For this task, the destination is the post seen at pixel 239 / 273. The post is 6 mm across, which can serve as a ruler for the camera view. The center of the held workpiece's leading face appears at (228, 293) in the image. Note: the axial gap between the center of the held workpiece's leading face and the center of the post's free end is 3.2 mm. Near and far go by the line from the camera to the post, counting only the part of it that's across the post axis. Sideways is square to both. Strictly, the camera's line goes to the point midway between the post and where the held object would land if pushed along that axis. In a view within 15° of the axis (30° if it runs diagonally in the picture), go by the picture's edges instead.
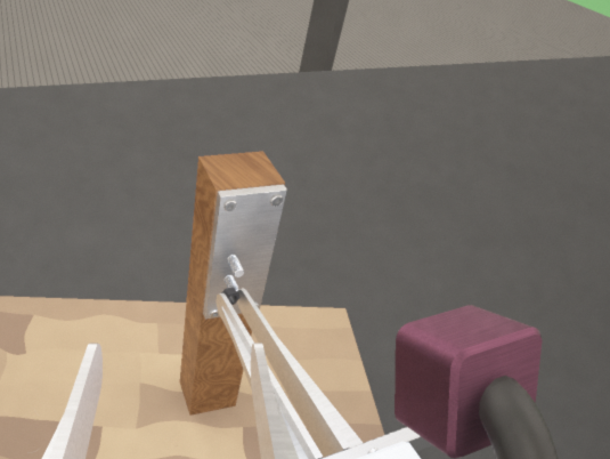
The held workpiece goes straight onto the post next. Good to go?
No. Tilt the held workpiece's rear end 4.9 degrees left and 3.6 degrees closer to the camera, pivoting on its leading end. Move the held workpiece 10 mm right and 8 mm closer to the camera. Then guide it straight on.
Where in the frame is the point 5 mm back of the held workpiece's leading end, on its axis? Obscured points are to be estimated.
(231, 299)
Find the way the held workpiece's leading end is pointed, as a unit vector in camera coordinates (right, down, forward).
[-0.36, -0.68, 0.64]
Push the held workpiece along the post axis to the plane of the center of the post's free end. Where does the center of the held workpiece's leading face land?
(226, 289)
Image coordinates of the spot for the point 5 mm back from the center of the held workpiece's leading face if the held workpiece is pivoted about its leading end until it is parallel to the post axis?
(230, 299)
